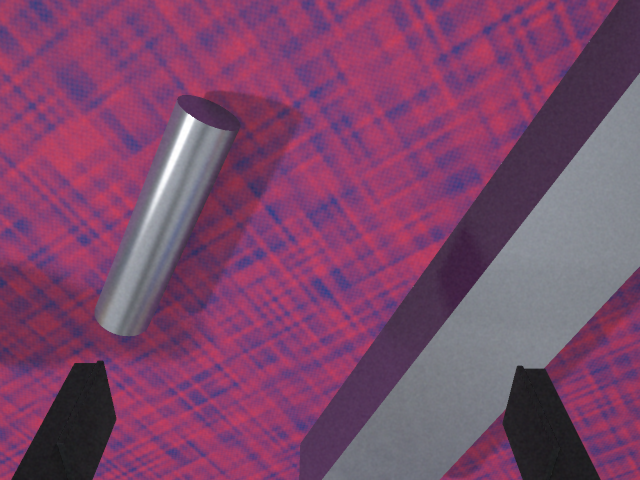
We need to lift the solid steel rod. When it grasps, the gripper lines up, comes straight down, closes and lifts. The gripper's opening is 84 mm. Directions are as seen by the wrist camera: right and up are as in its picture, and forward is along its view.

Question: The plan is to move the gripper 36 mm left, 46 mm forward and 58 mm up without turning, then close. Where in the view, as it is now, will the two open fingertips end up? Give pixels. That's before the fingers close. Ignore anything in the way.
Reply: (47, 150) and (334, 155)

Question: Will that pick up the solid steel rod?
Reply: Yes.

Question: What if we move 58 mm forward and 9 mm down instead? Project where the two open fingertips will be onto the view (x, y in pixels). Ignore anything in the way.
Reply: (179, 370) and (447, 373)

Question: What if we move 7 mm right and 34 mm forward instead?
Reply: (183, 356) and (493, 360)

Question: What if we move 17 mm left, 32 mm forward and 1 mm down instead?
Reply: (90, 360) and (404, 364)

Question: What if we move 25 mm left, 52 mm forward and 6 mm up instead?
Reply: (90, 325) and (368, 329)
